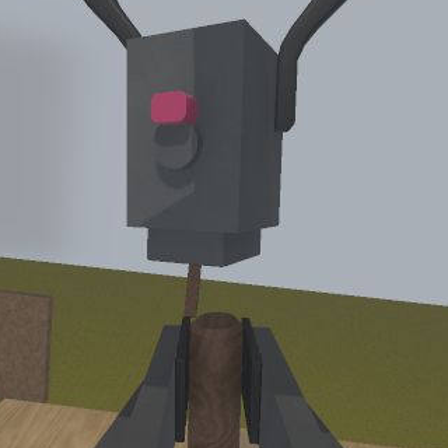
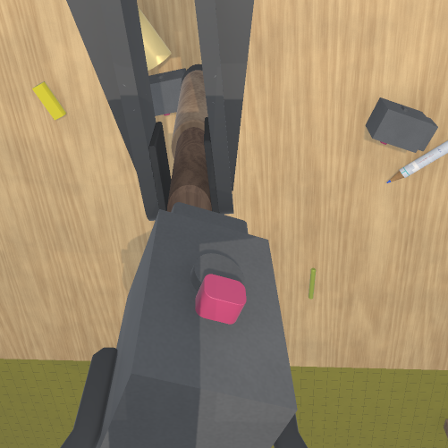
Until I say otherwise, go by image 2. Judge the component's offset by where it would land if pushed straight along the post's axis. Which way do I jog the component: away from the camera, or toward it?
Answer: away

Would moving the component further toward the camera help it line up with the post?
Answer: No

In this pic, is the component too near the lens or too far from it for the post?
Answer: Too near

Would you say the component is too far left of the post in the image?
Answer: No

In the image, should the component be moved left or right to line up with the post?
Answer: Left

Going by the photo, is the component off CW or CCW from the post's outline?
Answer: It's off 17.8° CW.

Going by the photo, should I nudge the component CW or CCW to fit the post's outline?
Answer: Nudge it 17.8° CCW.

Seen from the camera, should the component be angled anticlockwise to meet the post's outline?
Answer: Yes

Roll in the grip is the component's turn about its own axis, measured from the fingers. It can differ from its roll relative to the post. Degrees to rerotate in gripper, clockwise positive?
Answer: -17.8°

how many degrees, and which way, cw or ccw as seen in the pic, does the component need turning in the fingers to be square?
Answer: 17.8° ccw
